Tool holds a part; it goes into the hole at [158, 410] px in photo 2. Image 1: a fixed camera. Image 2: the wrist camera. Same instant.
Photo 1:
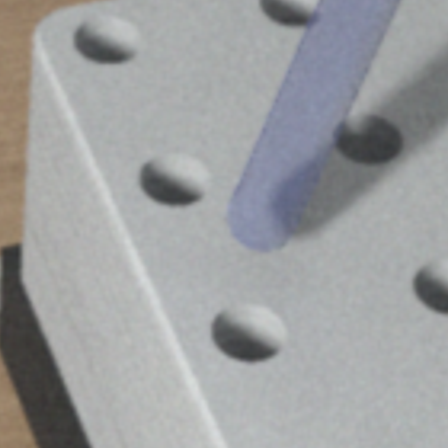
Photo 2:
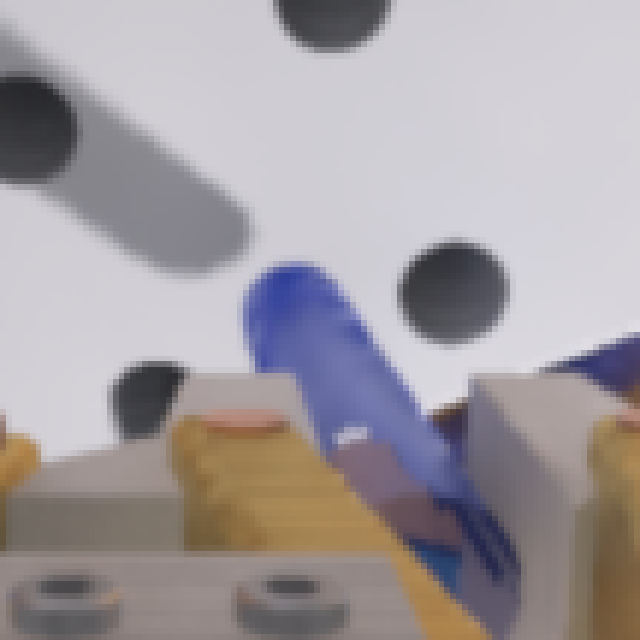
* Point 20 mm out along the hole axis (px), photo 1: x=181, y=100
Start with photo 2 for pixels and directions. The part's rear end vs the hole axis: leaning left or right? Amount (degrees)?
Right, 2°
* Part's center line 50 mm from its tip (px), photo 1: x=343, y=35
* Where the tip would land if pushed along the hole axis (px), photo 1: x=254, y=252
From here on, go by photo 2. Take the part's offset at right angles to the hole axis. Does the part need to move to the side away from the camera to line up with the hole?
Yes
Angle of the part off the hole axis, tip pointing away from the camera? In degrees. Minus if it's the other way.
12
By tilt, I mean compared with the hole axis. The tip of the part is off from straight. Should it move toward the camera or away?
toward
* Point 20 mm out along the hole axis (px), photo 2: x=151, y=485
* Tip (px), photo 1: x=257, y=226
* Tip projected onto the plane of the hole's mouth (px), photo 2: x=291, y=292
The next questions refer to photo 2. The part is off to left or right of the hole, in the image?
Right
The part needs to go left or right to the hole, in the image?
Left
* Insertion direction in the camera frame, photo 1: [-0.05, 0.79, 0.61]
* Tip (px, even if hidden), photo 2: x=293, y=313
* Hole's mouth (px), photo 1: x=174, y=179
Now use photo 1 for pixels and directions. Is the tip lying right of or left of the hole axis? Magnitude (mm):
Right, 15.5 mm
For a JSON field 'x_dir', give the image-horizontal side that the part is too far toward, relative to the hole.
right
